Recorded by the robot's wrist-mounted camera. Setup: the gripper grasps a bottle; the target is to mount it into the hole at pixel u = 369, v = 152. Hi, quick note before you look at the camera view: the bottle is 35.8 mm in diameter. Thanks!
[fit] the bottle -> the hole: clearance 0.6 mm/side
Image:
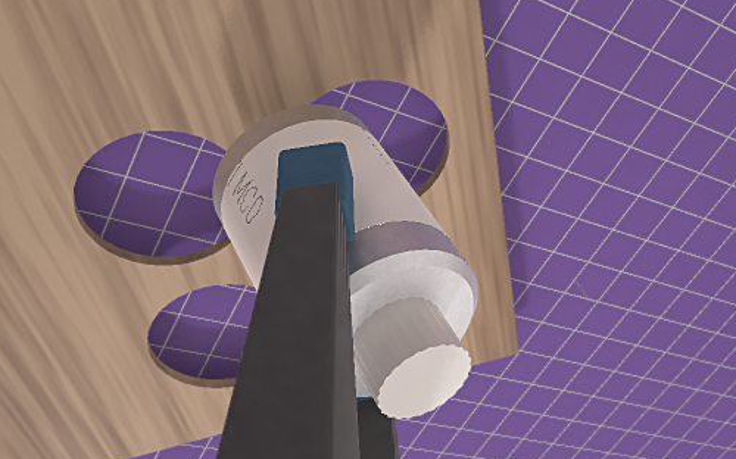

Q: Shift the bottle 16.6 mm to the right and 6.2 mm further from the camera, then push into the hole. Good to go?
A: No. Swing the bottle's tail end 14° to the left and 4° nearer to the camera, pivoting on its leading end. Then make that move, and slide it straight in.
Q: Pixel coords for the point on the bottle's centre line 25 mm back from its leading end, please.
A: (341, 247)
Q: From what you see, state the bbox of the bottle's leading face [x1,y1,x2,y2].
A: [219, 107, 364, 232]
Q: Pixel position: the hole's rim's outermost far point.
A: (382, 214)
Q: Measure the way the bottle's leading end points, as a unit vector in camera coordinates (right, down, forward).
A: [-0.48, -0.64, 0.60]
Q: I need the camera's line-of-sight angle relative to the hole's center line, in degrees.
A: 37
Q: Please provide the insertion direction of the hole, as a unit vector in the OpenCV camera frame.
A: [-0.26, -0.67, 0.70]
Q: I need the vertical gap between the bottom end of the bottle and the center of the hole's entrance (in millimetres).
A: 9.3
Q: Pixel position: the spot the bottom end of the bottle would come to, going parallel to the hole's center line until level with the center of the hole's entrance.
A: (289, 147)
